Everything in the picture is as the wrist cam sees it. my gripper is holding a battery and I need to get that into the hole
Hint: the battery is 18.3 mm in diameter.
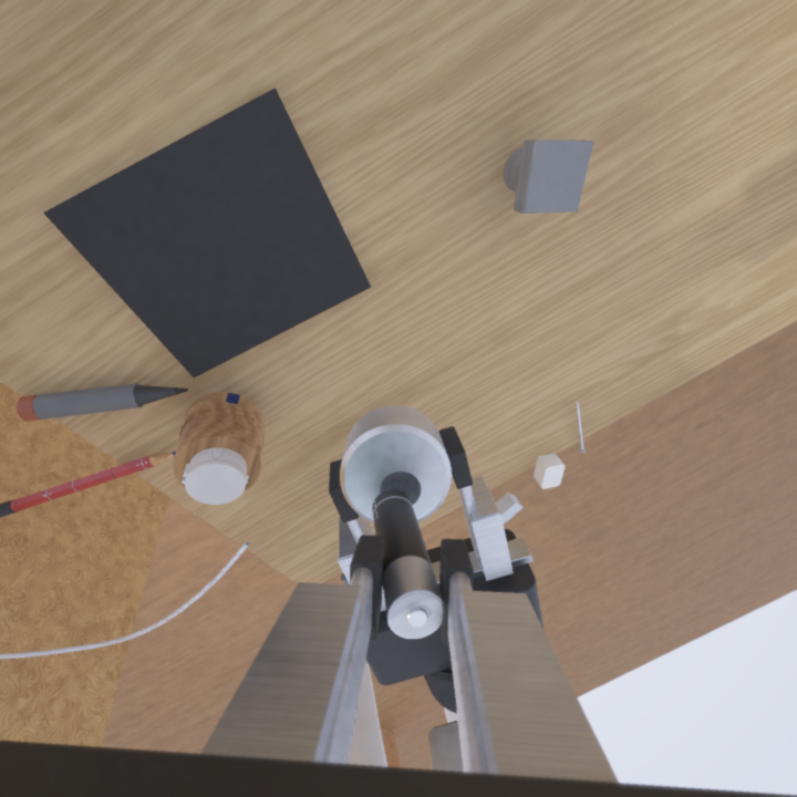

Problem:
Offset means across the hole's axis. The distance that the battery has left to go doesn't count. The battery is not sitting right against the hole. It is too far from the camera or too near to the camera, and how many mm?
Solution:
Too far from the camera, by 5.2 mm.

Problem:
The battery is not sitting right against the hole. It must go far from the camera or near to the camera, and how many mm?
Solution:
Near to the camera, by 5.2 mm.

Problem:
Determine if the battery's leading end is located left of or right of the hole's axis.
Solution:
left

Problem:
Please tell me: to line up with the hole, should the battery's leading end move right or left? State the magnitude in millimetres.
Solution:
4.3 mm right

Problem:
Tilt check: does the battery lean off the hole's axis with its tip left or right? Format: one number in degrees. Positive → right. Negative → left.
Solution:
-6

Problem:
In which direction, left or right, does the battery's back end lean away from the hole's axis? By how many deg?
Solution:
6 degrees right

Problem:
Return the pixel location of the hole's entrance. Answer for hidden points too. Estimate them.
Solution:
(400, 490)

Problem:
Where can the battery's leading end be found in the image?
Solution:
(392, 506)

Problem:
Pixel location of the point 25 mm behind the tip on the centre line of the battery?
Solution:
(399, 539)

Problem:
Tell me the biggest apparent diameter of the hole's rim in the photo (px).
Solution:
41

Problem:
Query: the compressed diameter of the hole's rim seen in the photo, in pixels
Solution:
37

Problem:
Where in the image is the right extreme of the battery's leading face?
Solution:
(411, 504)

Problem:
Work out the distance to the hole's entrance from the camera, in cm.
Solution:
19.9 cm

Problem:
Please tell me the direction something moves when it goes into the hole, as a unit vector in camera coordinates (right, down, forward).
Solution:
[-0.03, -0.26, 0.96]

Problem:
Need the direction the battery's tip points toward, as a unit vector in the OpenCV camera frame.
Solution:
[-0.13, -0.27, 0.95]

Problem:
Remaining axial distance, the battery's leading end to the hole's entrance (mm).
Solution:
5.7 mm

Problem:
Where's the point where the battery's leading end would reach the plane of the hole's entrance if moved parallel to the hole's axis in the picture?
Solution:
(391, 500)

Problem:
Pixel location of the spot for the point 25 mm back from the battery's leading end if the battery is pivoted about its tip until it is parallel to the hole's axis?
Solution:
(392, 539)
